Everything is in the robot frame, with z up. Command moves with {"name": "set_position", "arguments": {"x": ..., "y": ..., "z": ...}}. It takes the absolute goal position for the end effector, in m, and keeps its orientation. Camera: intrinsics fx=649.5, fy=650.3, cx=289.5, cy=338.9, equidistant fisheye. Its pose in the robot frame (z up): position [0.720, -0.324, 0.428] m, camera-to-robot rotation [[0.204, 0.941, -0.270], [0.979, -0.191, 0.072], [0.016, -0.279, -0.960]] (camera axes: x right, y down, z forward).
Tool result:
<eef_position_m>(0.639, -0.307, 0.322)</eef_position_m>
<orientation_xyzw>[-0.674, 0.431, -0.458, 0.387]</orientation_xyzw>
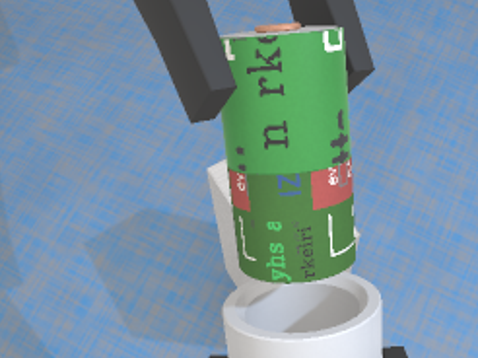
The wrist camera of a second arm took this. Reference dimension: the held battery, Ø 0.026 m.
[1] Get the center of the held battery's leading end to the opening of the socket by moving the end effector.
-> {"name": "set_position", "arguments": {"x": 0.646, "y": -0.307, "z": 0.315}}
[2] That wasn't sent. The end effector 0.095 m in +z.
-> {"name": "set_position", "arguments": {"x": 0.639, "y": -0.307, "z": 0.417}}
